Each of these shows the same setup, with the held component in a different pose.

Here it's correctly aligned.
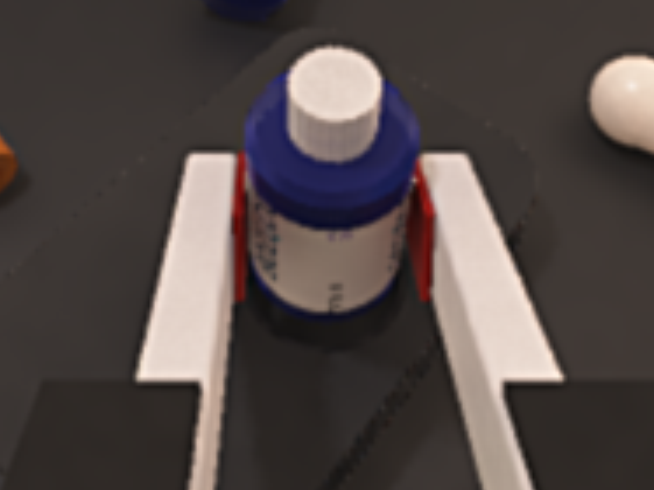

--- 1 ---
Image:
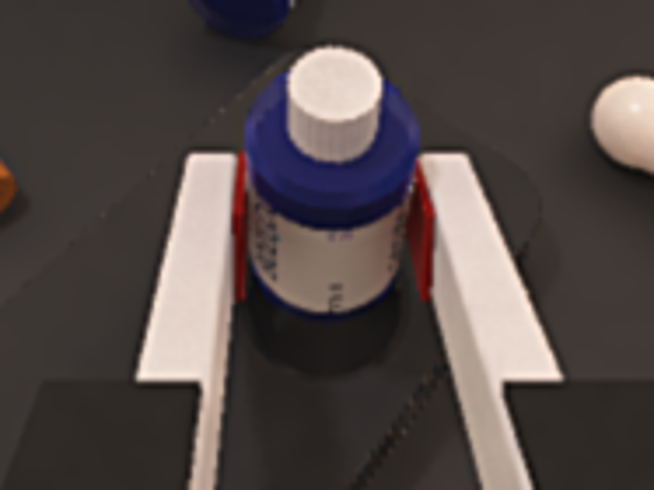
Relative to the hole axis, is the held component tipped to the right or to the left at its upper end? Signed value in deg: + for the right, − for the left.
0

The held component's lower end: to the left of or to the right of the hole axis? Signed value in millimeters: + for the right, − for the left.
-1

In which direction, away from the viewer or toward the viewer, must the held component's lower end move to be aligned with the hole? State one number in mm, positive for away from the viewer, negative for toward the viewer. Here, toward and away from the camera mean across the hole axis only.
-5

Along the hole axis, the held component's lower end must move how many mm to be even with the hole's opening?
8 mm

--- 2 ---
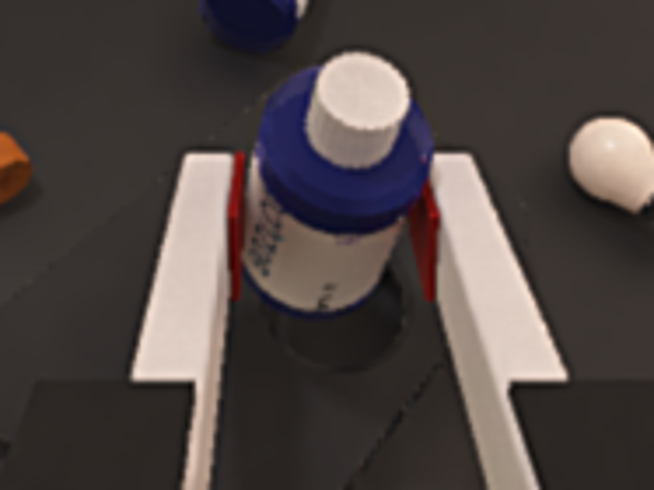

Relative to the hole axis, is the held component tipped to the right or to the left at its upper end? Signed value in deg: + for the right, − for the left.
1

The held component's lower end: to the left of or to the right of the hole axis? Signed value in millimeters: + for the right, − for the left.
-9

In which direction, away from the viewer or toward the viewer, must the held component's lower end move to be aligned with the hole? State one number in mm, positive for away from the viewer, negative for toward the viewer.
5

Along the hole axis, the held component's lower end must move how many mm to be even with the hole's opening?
21 mm

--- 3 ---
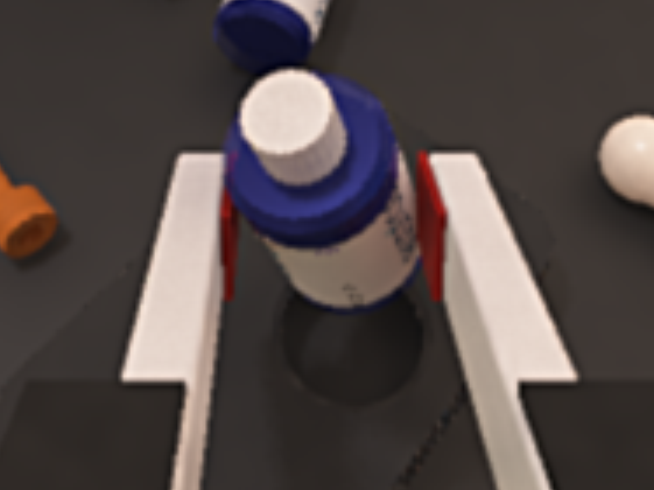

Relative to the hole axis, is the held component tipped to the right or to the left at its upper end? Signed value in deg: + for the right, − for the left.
-13

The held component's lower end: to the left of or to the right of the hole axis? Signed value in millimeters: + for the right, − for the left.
-2

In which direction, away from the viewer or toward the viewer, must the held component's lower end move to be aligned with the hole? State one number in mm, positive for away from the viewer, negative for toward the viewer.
-6

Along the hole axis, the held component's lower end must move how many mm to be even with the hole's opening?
28 mm

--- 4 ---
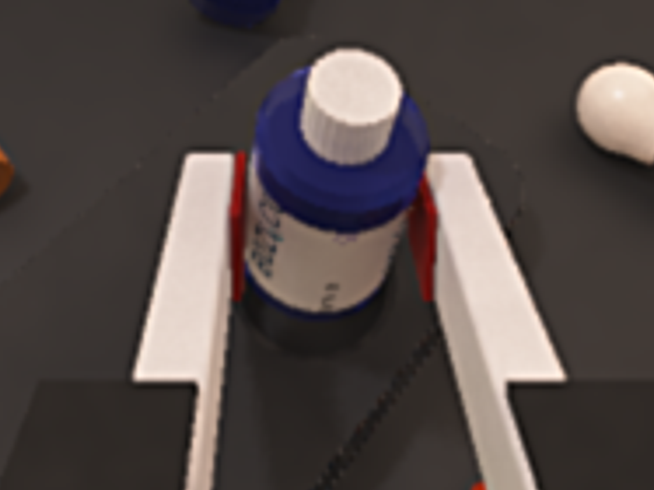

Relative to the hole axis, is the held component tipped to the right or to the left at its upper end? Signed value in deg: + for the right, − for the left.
6

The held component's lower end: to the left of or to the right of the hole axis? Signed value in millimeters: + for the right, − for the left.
0

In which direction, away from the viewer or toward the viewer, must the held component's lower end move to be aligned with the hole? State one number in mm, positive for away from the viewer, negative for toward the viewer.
0

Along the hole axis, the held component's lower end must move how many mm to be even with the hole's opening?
11 mm

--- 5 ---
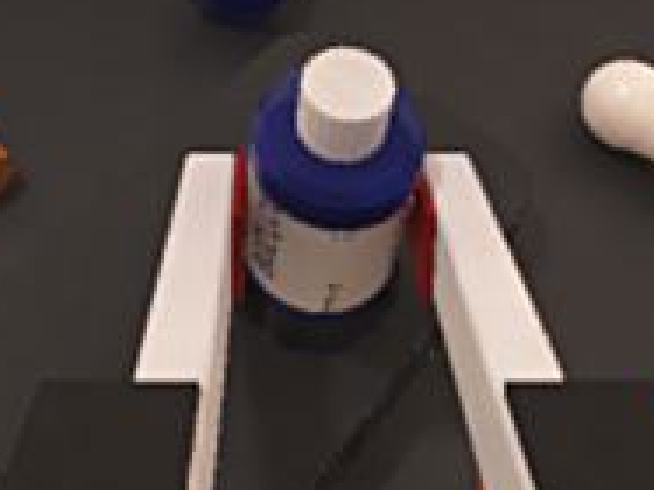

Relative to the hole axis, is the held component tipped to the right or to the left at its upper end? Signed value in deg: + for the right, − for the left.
4

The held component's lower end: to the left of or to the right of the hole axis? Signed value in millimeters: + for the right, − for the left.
0

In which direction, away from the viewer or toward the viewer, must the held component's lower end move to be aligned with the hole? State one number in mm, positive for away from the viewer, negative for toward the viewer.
1

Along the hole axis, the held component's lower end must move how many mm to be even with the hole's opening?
8 mm

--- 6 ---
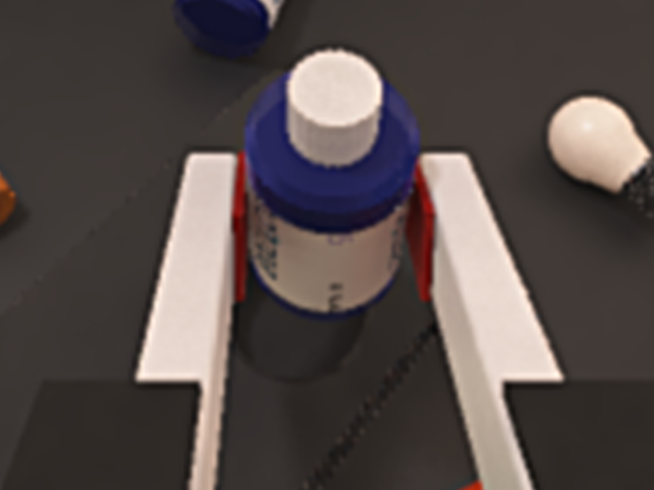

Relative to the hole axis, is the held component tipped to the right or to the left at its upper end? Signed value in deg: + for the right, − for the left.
0

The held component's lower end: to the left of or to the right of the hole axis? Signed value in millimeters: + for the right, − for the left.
6

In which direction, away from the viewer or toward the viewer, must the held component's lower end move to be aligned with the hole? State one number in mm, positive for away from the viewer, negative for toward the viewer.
1

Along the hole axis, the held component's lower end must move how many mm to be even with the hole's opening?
29 mm

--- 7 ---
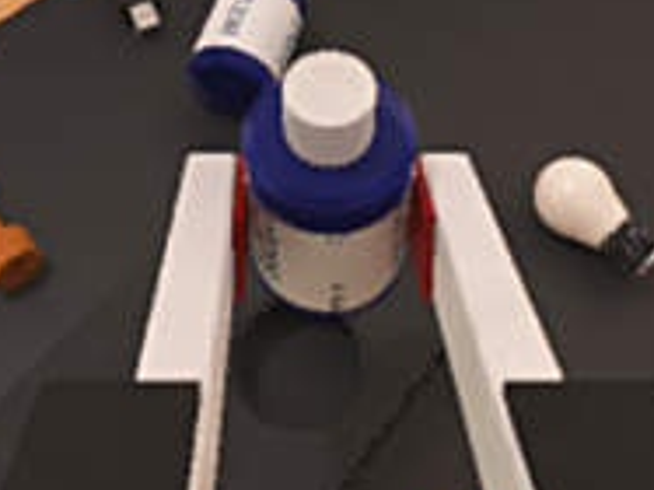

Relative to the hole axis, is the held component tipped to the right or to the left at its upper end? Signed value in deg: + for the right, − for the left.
-1

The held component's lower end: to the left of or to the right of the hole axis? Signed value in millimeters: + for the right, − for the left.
6

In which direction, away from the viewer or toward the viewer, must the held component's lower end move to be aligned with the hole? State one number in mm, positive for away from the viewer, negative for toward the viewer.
1

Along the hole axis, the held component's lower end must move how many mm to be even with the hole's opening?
59 mm
